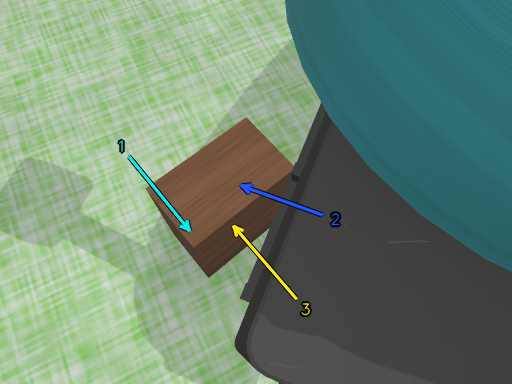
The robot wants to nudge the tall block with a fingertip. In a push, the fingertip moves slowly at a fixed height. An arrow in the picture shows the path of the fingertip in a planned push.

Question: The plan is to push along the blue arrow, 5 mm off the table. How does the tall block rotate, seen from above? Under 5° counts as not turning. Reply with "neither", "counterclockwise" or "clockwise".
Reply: counterclockwise
